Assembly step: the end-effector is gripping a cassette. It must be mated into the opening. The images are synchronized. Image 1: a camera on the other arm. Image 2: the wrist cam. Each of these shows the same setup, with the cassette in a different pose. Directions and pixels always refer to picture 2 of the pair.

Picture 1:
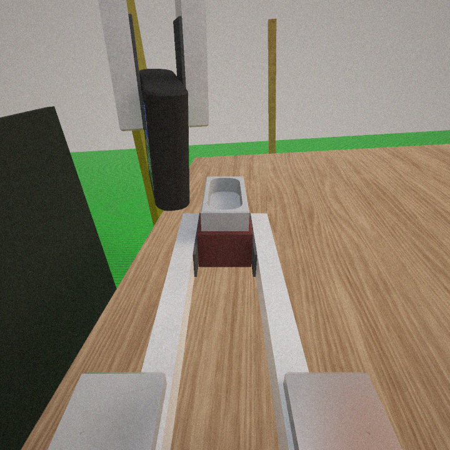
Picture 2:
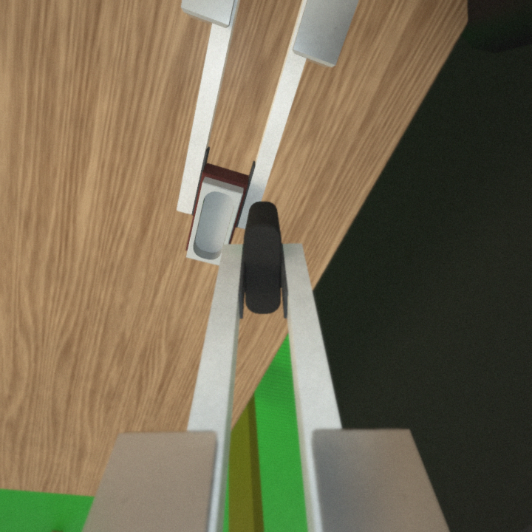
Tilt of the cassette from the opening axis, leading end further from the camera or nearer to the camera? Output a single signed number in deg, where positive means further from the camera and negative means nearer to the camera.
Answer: 10.0
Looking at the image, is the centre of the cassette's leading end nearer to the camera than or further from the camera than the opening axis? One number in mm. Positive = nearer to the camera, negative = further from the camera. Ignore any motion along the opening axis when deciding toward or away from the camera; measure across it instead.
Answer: -0.2
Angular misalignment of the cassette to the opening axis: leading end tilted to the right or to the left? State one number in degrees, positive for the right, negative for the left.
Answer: 2.2
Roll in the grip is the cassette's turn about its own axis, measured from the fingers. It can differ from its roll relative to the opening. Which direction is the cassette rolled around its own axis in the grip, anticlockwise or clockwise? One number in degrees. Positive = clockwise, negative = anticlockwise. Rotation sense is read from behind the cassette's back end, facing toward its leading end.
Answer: 0.1
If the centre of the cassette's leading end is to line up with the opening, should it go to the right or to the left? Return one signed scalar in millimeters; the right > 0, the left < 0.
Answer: -23.2
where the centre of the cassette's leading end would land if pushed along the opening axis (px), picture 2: (263, 234)

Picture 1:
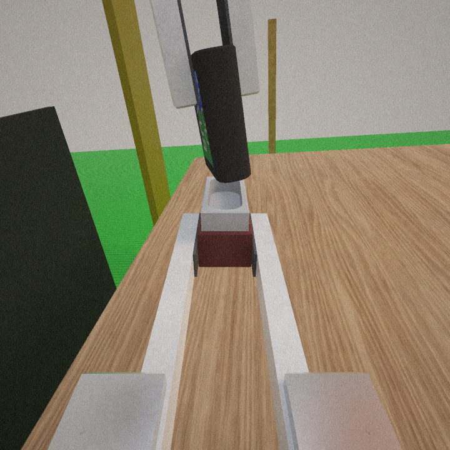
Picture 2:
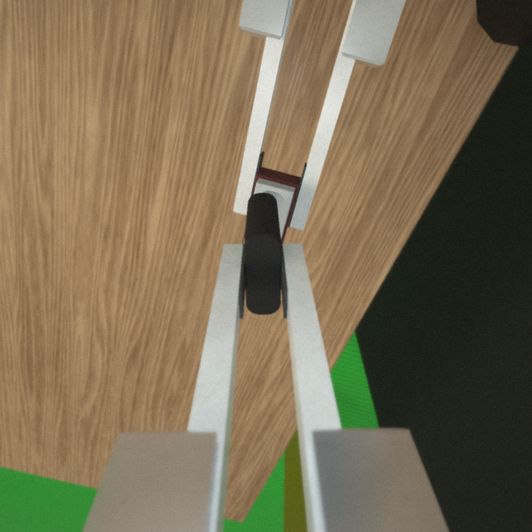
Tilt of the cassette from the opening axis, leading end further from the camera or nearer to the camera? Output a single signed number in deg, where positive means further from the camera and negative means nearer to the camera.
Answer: -0.3
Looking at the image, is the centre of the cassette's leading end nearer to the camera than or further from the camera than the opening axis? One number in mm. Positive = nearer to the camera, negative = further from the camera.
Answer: 2.8
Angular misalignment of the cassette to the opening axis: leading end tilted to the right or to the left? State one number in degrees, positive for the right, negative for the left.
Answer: -9.3
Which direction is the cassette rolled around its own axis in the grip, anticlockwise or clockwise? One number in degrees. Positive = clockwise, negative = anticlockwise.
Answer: 0.0
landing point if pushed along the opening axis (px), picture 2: (265, 220)

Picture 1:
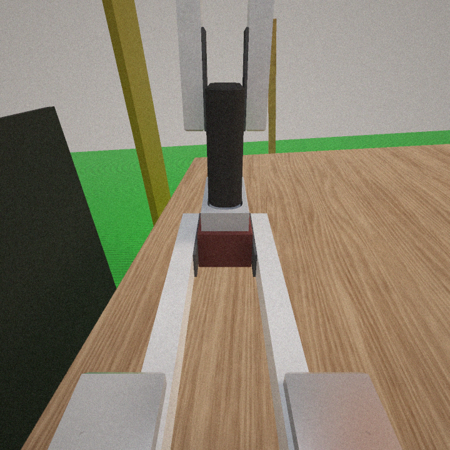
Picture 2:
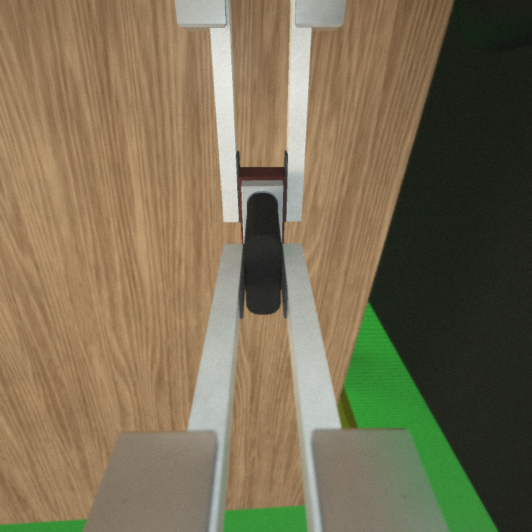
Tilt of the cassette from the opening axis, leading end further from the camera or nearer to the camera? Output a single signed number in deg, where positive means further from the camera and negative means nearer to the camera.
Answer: 0.0
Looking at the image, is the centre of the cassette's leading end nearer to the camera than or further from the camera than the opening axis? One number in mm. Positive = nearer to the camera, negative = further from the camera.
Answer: 0.0
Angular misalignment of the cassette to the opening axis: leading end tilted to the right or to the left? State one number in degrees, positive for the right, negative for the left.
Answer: 0.0
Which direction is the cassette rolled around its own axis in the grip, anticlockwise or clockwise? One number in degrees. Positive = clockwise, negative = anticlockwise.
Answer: 0.0
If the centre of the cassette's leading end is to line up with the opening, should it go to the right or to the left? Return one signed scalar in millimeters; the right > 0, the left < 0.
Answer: 0.0
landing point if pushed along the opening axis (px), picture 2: (262, 228)

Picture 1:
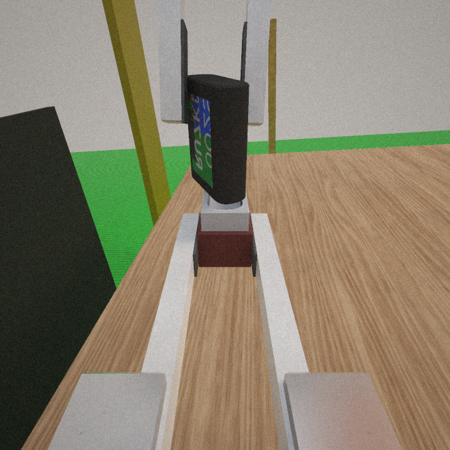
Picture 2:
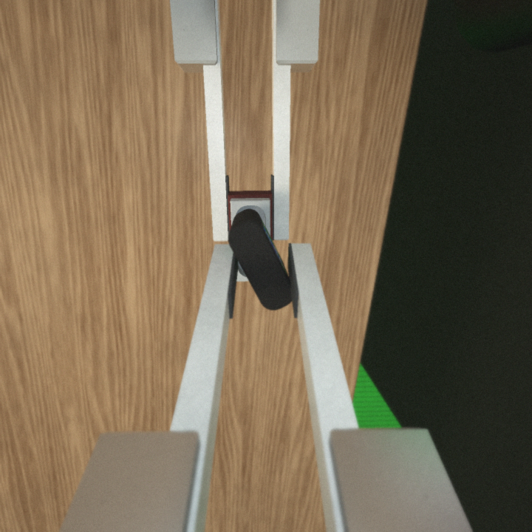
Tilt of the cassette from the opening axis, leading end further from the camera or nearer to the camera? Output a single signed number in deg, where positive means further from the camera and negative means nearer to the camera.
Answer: 4.2
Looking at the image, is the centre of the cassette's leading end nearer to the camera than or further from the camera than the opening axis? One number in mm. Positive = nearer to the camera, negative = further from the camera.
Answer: -0.2
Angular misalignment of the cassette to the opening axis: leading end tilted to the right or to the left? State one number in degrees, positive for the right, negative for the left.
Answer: -0.6
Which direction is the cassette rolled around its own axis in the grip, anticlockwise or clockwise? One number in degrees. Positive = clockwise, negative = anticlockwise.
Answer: -26.2
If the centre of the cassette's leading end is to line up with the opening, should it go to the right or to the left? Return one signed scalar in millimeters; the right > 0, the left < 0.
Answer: -3.4
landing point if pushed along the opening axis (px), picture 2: (258, 242)
